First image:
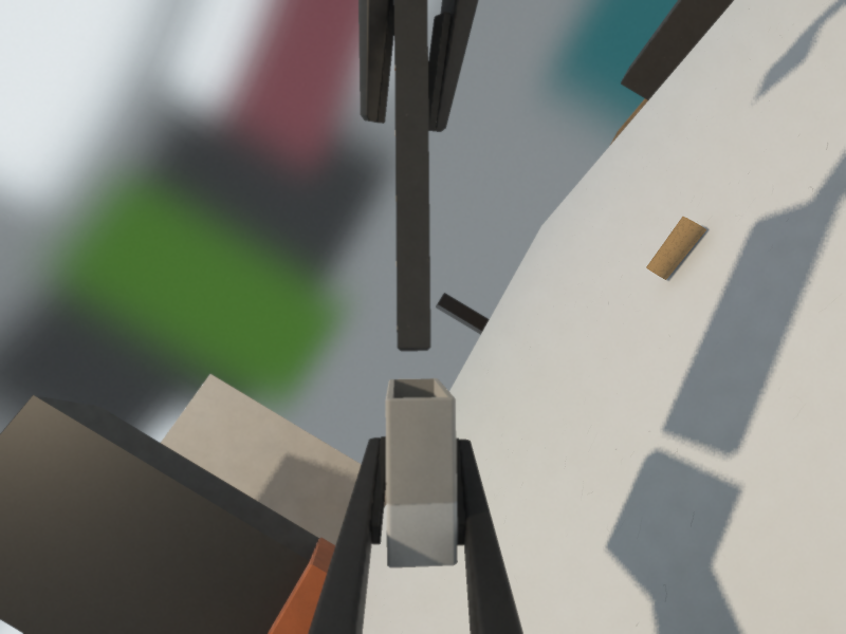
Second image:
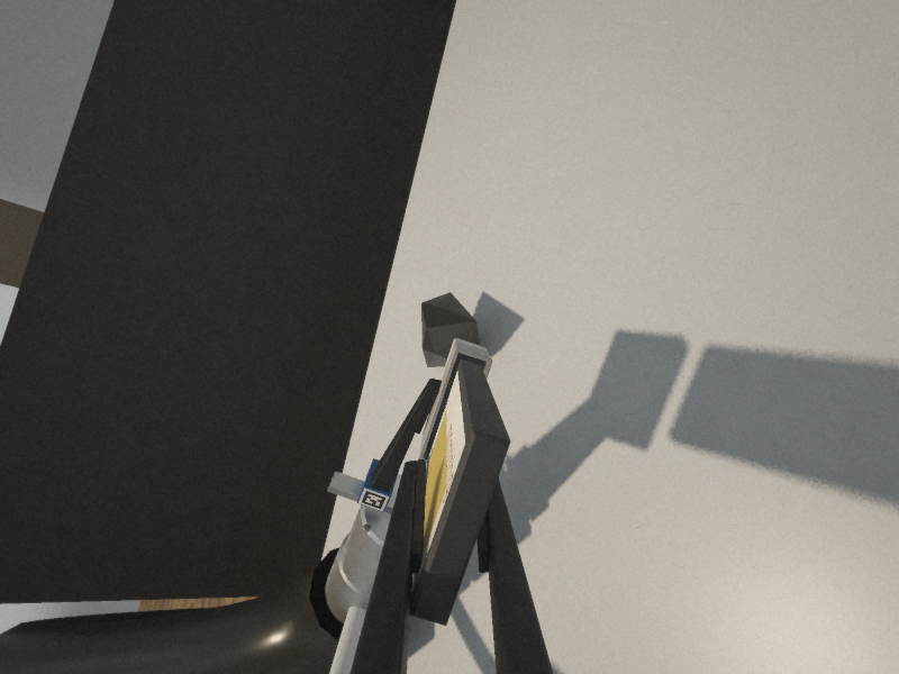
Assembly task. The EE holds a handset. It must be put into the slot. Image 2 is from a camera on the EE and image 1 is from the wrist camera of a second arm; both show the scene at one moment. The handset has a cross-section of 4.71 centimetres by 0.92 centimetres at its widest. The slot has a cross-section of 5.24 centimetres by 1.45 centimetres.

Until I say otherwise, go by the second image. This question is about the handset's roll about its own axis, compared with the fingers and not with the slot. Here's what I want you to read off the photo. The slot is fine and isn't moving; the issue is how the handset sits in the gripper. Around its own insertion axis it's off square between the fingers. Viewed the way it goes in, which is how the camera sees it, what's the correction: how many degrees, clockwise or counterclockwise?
19 degrees counterclockwise

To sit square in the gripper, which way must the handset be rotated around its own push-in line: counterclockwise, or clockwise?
It must be rotated counterclockwise, by 19 degrees.

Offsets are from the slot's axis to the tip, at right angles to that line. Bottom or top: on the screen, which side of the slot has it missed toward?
top

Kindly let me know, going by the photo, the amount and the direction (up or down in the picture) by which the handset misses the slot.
Up, 2 mm
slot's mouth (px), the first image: (416, 386)
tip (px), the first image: (411, 348)
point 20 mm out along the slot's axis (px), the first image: (416, 323)
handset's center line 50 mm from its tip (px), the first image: (410, 192)
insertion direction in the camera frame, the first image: [0.01, 1.00, -0.03]
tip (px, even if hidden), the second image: (453, 412)
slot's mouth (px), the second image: (455, 410)
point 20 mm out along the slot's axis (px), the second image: (455, 422)
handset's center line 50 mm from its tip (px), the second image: (455, 448)
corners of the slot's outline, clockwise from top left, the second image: (458, 352), (488, 362), (452, 467), (422, 458)
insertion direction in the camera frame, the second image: [-0.01, -0.11, 0.99]
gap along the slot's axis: 0.012 m
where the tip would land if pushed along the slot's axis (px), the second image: (453, 405)
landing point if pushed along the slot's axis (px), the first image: (412, 386)

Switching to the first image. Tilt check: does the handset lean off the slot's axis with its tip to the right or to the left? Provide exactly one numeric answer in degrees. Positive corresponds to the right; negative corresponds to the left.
0
